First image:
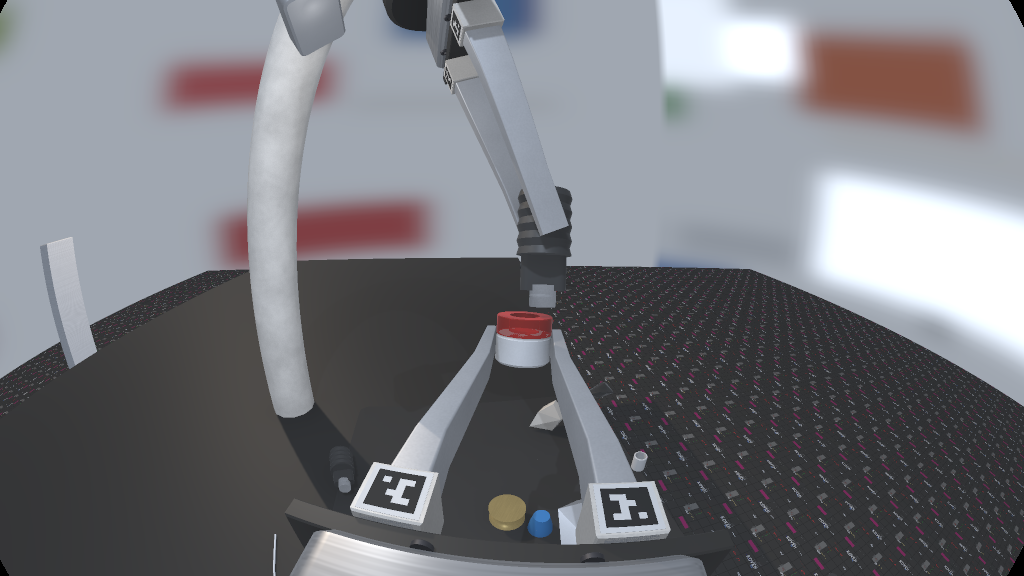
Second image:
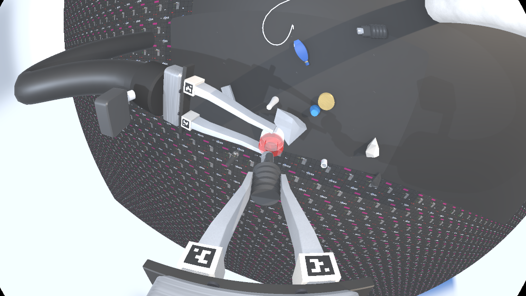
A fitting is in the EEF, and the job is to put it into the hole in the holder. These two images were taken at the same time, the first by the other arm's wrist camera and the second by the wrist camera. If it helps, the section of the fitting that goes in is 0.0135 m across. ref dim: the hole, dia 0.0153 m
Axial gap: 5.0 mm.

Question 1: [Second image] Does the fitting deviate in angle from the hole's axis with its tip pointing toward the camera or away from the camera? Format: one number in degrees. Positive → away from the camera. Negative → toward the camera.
1

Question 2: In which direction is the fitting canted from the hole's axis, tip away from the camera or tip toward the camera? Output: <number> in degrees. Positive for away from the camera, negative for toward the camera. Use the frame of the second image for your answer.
1

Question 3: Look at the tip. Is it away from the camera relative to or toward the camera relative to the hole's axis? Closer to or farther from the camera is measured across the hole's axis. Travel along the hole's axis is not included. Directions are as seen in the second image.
Away

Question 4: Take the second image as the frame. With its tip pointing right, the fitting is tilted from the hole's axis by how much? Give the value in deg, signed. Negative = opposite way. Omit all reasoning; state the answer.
-4

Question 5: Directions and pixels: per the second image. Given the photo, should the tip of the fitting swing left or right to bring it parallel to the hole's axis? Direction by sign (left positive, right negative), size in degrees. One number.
-4

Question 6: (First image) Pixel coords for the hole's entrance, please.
(525, 315)

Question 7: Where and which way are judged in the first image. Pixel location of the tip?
(542, 306)

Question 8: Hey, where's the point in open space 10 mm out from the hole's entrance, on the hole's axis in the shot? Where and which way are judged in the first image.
(526, 295)

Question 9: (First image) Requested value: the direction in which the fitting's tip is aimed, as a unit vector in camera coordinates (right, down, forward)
[-0.03, 1.00, 0.00]

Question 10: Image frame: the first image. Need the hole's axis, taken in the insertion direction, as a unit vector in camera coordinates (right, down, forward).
[-0.06, 1.00, 0.07]

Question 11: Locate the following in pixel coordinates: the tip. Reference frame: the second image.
(267, 155)

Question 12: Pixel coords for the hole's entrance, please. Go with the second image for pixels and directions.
(270, 147)

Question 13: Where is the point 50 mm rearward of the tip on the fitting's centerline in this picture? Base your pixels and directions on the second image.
(265, 190)

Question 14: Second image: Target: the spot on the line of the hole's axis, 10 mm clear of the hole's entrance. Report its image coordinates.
(270, 153)

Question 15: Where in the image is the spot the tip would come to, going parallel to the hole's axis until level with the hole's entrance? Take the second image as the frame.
(268, 152)

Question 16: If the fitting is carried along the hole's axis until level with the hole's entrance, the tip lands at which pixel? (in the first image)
(541, 316)

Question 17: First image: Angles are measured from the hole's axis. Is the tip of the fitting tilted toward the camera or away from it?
toward

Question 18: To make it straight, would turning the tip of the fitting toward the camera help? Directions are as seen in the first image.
No
